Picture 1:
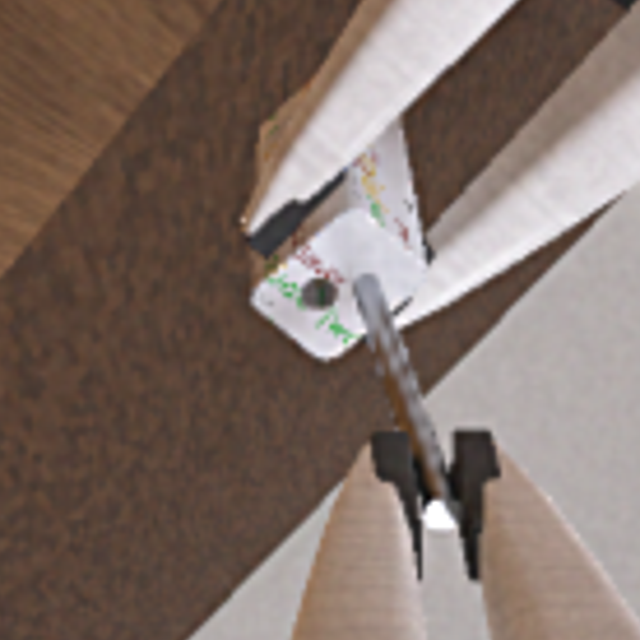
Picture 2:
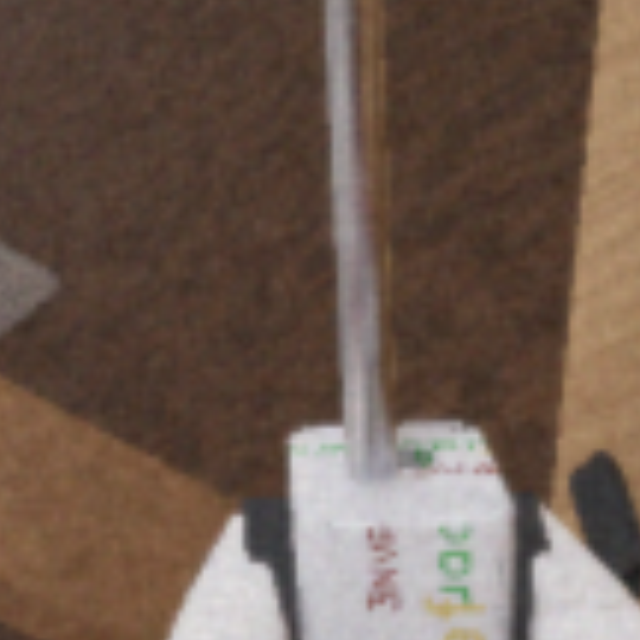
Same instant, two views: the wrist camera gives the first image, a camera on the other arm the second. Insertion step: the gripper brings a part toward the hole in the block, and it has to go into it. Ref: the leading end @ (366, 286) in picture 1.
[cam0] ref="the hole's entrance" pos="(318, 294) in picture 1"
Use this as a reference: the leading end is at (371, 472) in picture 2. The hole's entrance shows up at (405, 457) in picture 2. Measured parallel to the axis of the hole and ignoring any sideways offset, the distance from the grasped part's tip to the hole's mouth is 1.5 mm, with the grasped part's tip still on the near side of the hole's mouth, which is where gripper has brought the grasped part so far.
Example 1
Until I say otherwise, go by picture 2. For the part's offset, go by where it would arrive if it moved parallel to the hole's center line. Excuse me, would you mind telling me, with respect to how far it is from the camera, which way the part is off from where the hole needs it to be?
Too near the camera

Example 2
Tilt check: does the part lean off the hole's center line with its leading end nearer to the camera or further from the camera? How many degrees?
further, 7°

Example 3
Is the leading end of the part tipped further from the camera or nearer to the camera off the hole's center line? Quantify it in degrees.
further, 7°
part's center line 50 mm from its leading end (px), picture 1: (418, 438)
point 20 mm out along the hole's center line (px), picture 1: (321, 353)
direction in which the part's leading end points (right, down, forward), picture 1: [-0.05, -0.49, 0.87]
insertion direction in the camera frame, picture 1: [0.06, -0.55, 0.84]
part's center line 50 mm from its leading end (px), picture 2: (353, 16)
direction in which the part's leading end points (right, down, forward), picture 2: [0.10, 0.91, 0.40]
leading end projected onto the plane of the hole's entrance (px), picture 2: (372, 485)
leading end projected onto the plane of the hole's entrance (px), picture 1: (366, 282)

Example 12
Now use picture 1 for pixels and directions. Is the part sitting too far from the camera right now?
No

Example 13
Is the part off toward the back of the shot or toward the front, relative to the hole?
Toward the front

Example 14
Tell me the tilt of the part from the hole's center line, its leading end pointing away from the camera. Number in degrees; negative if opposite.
+3

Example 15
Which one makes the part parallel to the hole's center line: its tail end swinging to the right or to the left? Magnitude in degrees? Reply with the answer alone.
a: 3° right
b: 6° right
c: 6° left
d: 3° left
c
